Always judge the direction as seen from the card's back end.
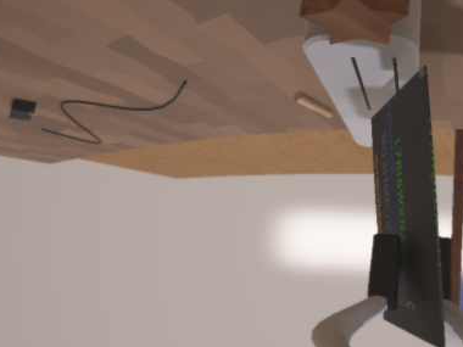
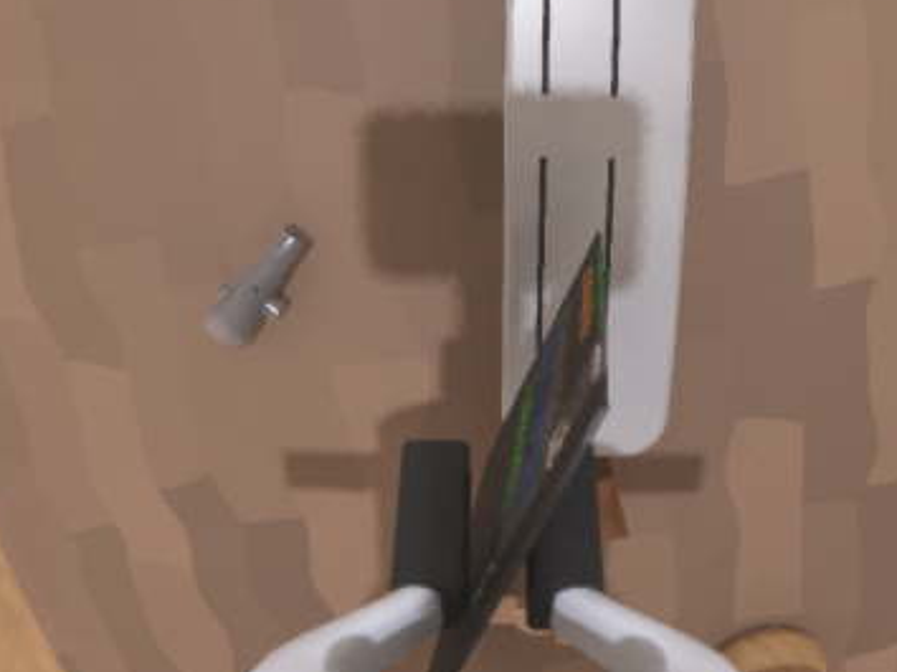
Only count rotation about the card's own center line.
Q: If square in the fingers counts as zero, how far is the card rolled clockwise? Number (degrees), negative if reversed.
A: 23
